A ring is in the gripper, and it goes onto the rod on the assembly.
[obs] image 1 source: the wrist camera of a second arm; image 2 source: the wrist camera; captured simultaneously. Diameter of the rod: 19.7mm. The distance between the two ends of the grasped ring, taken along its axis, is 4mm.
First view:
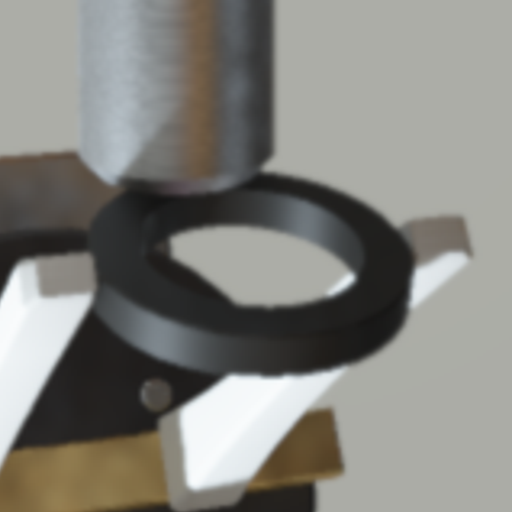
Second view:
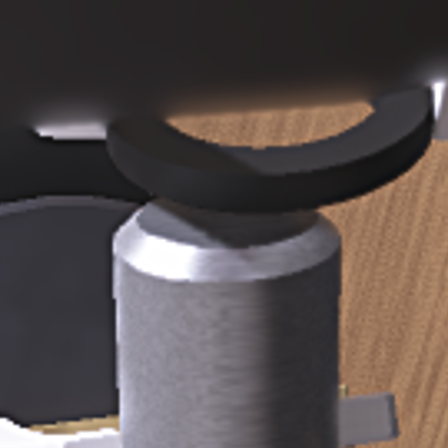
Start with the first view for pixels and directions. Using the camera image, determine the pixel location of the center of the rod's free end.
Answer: (177, 169)

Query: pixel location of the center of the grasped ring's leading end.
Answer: (251, 244)

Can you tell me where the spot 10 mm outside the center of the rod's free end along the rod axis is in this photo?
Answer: (178, 265)

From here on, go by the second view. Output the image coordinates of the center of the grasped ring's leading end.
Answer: (271, 130)

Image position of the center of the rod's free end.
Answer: (227, 216)

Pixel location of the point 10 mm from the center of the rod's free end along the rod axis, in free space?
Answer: (226, 105)

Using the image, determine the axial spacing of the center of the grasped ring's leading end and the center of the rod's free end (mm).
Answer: 3.1

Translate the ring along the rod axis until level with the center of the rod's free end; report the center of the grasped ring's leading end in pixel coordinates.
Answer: (271, 161)

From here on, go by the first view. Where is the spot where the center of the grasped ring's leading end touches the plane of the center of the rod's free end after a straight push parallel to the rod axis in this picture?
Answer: (251, 212)

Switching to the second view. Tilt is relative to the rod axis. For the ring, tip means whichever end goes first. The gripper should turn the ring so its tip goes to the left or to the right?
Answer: So the tip goes to the left.

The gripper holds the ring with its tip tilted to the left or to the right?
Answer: The tip is tilted to the right.

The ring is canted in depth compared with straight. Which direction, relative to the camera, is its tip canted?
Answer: Away from the camera

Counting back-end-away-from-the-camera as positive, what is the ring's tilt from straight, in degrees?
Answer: -11 degrees

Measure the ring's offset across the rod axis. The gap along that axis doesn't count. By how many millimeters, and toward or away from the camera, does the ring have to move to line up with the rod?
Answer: 14.6 mm toward the camera.

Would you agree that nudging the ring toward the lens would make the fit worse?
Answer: No

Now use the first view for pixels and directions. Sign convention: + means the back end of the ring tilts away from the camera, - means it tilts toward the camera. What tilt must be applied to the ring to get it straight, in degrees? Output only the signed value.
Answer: -10
